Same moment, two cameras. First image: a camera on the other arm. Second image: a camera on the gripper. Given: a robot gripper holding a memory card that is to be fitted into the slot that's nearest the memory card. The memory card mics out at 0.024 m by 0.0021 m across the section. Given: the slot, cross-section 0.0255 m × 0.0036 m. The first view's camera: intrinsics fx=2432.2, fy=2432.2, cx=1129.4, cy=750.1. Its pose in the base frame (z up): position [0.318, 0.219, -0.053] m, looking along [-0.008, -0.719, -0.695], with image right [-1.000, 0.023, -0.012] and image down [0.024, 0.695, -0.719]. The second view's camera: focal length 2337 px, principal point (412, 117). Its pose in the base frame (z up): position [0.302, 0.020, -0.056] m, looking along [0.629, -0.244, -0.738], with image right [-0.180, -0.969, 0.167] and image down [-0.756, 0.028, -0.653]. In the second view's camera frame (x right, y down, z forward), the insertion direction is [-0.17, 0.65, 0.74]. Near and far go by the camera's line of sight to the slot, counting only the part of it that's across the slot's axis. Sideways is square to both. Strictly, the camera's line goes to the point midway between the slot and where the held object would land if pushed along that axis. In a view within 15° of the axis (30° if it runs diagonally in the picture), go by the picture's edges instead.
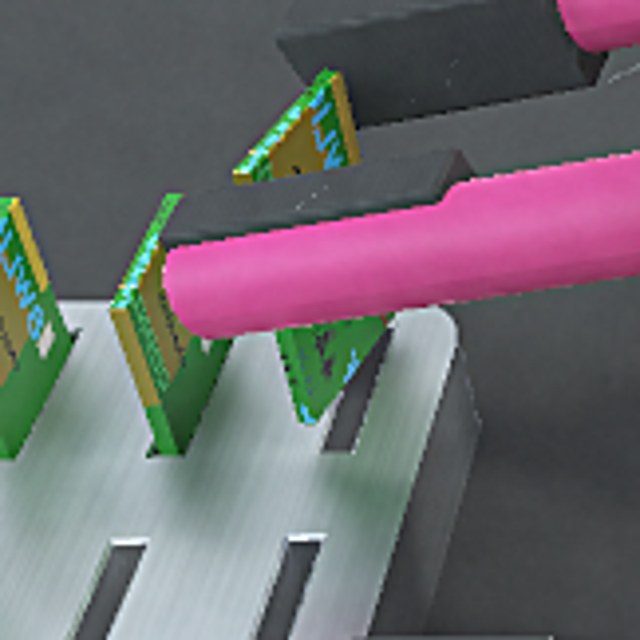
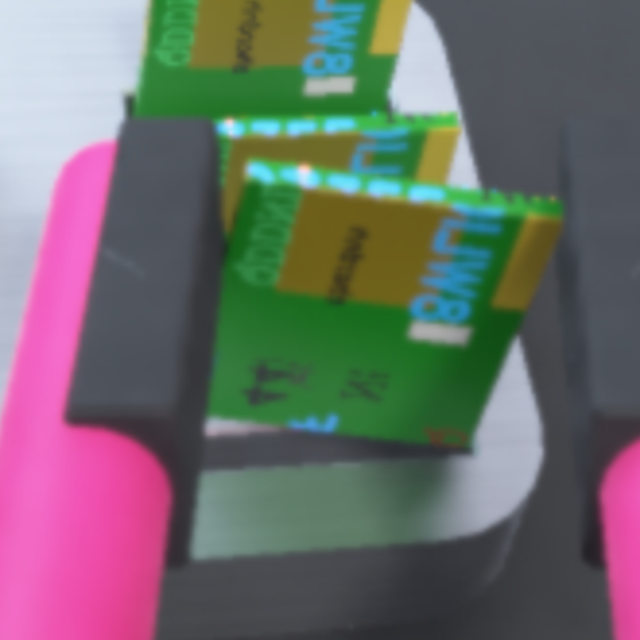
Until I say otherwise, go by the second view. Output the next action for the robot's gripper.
Swing the memory card's back end 2 degrees left, pivoting on its lower end. Turn it 11 degrees counterclockwise, as seen from its back end. Then push it straight in.
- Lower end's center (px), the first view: (349, 368)
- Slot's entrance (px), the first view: (357, 385)
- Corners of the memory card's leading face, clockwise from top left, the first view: (380, 313), (396, 315), (316, 426), (299, 424)
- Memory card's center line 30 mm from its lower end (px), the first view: (292, 135)
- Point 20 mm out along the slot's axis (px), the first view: (316, 239)
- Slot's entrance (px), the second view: (325, 442)
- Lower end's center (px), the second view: (329, 422)
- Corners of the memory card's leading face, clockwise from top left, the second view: (188, 395), (468, 428), (468, 449), (186, 416)
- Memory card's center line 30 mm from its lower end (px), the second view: (402, 205)
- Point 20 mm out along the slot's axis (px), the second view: (361, 303)
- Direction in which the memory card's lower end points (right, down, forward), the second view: [-0.21, 0.64, 0.74]
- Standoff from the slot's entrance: 2.4 mm
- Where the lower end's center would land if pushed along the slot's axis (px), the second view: (325, 438)
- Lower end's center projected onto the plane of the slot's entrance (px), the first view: (354, 385)
